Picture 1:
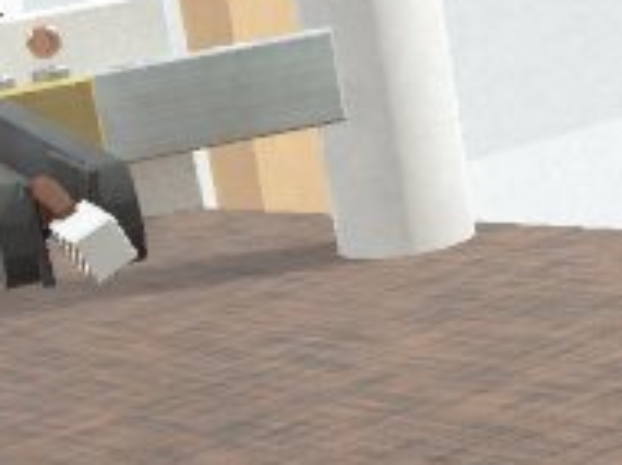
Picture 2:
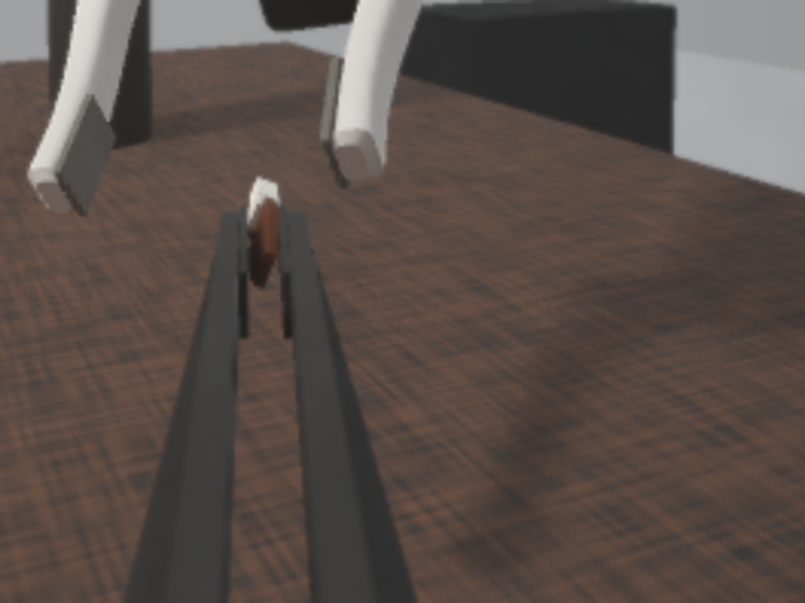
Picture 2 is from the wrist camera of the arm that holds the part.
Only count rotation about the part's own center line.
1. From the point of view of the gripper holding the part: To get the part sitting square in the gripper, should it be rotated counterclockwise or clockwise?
counterclockwise
